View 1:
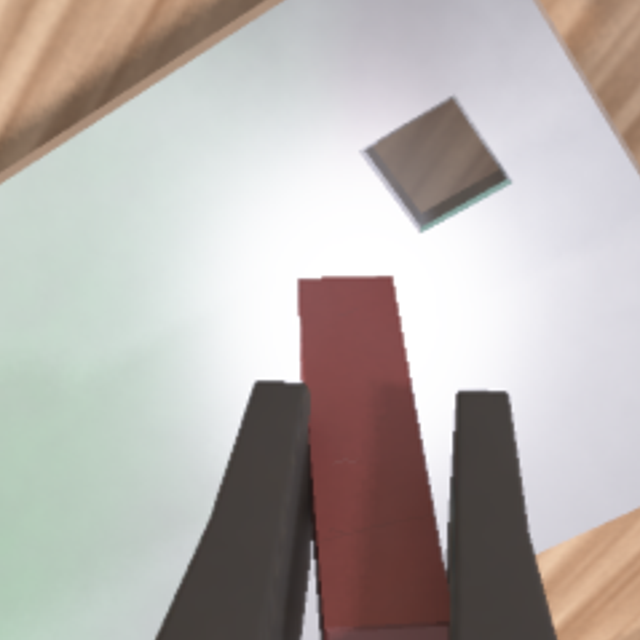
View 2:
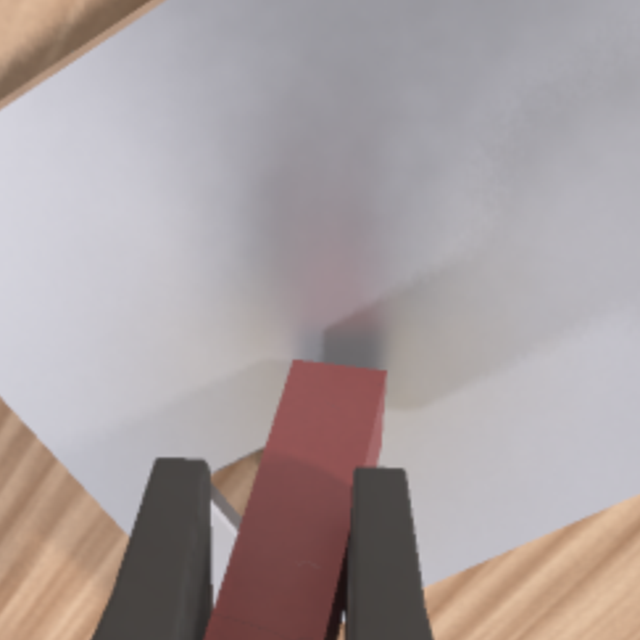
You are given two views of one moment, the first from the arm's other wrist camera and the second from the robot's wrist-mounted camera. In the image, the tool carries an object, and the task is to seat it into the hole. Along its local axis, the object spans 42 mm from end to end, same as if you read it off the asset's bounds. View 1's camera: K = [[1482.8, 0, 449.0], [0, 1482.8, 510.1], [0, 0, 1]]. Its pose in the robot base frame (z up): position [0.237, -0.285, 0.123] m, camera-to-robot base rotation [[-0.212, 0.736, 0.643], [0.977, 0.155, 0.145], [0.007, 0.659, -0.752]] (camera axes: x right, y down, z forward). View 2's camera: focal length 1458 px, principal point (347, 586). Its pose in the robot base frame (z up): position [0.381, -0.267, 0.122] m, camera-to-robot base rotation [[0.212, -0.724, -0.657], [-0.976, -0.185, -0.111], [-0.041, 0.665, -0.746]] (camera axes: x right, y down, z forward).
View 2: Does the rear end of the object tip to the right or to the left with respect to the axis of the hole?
left

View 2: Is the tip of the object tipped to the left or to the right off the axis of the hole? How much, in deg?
6° right

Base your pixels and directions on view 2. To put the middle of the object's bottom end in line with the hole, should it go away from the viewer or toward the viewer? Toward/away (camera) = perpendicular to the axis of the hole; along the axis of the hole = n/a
away

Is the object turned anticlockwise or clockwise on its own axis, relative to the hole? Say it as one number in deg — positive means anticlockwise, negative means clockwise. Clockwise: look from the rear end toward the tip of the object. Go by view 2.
-35

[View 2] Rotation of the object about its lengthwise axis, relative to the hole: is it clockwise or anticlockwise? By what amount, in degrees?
35° clockwise

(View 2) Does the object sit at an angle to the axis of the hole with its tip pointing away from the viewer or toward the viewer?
toward

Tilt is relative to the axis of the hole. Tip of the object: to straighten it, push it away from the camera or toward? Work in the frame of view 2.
Away
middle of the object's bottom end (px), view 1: (345, 315)
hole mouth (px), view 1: (436, 167)
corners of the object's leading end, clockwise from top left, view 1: (296, 275), (393, 273), (391, 353), (298, 356)
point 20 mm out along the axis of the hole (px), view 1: (436, 303)
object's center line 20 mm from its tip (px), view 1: (362, 458)
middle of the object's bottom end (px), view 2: (338, 402)
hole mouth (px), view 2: (257, 497)
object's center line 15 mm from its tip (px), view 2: (309, 511)
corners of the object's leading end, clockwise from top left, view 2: (293, 357), (387, 369), (381, 445), (292, 433)
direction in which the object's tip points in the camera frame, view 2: [0.15, -0.67, 0.72]
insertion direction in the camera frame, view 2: [0.04, -0.67, 0.75]
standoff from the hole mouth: 0.25 cm
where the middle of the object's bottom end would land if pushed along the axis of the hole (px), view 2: (339, 386)
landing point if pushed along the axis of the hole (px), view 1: (346, 299)

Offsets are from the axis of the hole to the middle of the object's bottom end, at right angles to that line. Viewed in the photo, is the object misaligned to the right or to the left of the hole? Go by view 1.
Left

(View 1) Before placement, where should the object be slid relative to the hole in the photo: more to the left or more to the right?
It should be slid more to the right.
